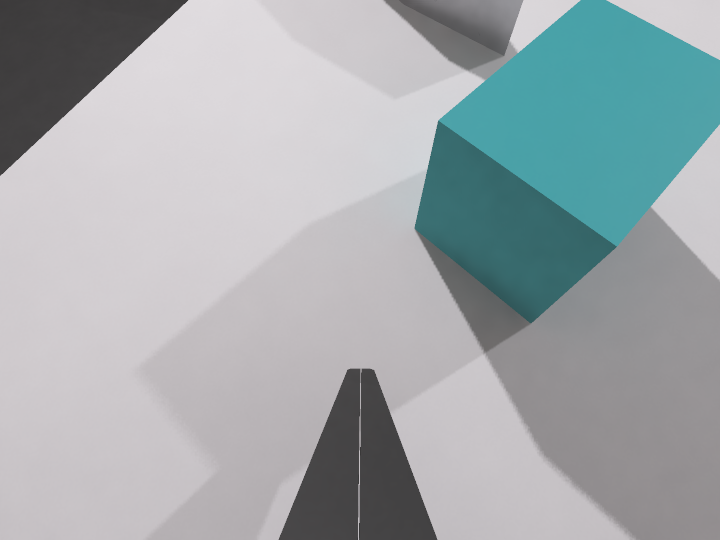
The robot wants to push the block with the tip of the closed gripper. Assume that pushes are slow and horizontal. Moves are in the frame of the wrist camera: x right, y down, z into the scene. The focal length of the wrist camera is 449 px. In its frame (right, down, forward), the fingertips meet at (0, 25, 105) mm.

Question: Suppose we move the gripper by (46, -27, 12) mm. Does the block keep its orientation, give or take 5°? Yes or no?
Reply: No
